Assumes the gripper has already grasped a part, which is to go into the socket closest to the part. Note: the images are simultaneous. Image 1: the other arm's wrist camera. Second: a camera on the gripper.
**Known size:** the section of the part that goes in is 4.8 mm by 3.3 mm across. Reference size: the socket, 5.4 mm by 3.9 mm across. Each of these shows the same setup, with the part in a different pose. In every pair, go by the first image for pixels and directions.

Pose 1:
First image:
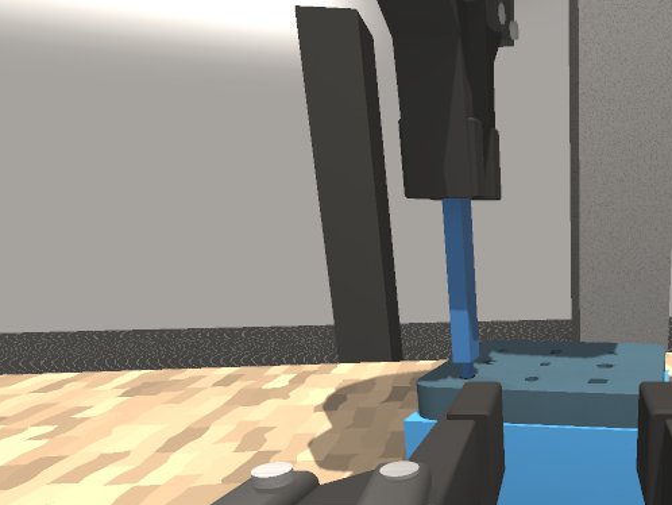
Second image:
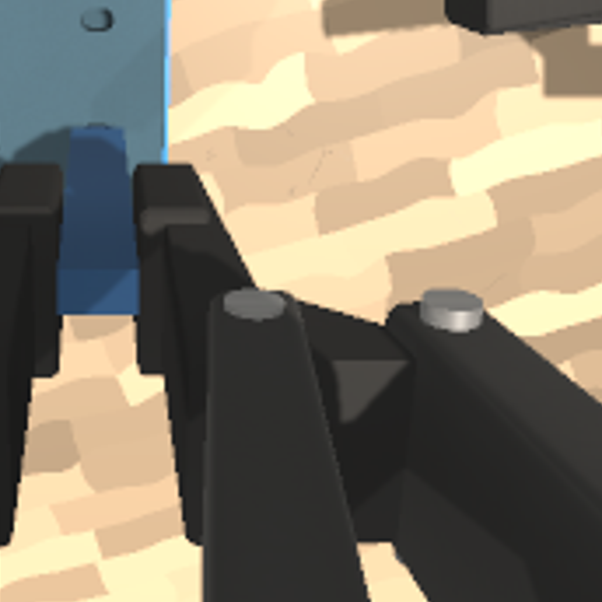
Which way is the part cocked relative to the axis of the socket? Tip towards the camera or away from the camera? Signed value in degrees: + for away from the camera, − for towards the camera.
0
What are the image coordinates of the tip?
[467, 376]
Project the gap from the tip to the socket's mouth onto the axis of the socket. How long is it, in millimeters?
0.2 mm

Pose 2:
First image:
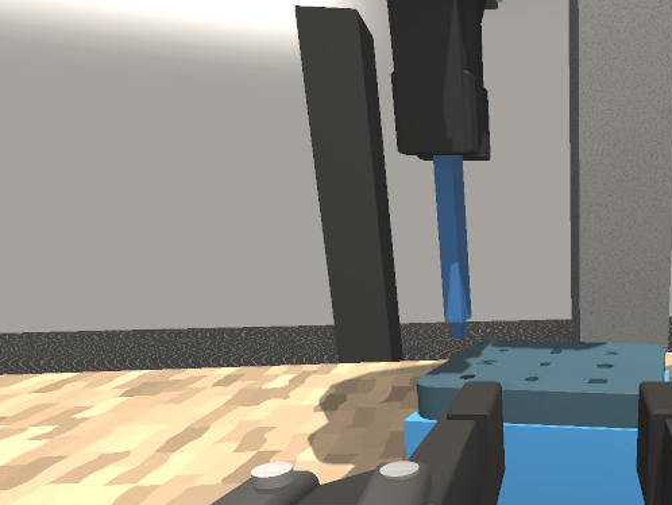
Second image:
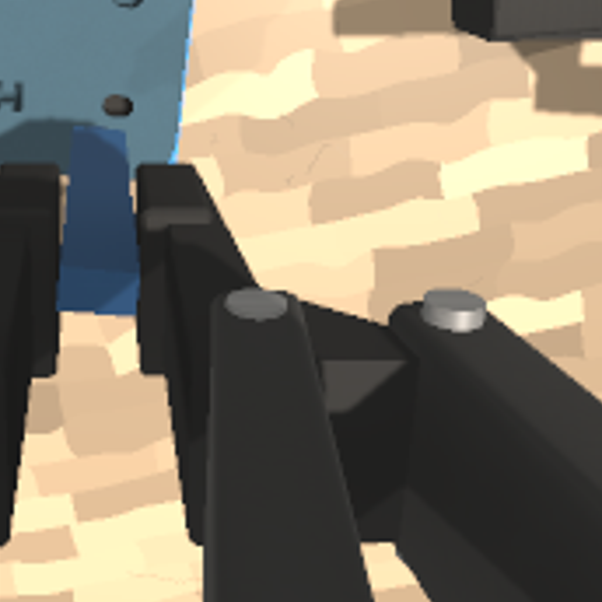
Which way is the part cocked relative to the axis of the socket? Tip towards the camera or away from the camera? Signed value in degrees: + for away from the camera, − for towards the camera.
0
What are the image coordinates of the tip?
[459, 337]
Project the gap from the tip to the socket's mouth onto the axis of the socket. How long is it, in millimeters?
10.8 mm

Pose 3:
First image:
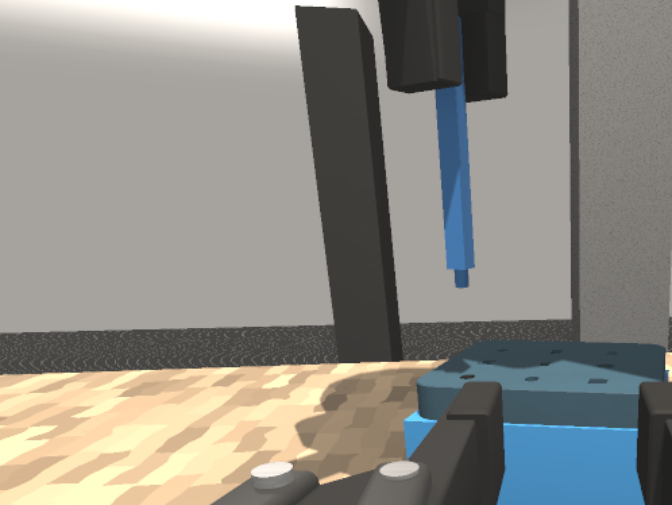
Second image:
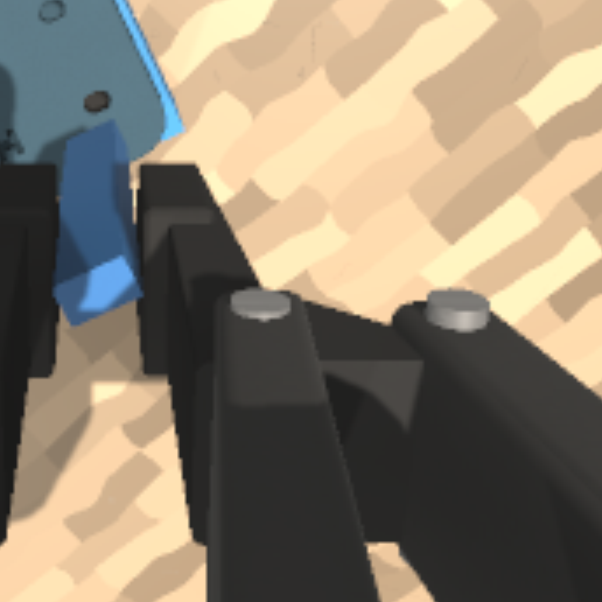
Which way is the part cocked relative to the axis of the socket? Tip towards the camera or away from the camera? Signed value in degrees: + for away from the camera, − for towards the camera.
0
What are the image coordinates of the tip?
[462, 287]
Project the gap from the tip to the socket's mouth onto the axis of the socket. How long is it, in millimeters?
25.3 mm
